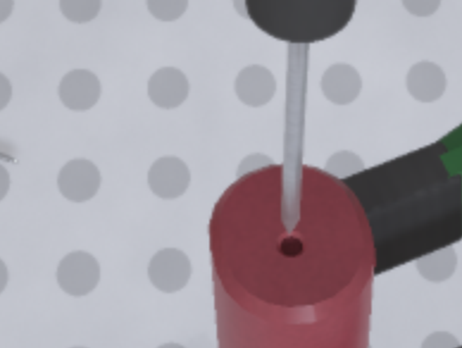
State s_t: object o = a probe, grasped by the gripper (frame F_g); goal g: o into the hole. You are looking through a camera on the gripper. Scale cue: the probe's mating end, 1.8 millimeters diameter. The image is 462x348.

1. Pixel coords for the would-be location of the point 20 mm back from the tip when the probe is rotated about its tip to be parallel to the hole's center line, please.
(288, 108)
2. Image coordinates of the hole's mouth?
(291, 244)
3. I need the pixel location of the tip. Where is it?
(289, 232)
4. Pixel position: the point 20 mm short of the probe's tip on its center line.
(295, 108)
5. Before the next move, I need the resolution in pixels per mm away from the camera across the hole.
8.6
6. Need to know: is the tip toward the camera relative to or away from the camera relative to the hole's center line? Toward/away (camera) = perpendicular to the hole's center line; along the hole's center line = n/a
Toward
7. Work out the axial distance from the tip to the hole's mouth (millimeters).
6
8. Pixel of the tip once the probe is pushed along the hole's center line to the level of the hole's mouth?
(289, 264)
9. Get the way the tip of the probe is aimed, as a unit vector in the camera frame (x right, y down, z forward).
[-0.03, 0.73, 0.68]
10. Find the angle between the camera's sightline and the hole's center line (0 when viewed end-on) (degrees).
32
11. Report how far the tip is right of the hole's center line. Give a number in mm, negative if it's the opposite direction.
0
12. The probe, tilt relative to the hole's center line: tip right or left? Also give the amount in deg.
2° left
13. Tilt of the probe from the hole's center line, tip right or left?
Left
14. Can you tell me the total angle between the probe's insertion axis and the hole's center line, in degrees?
2
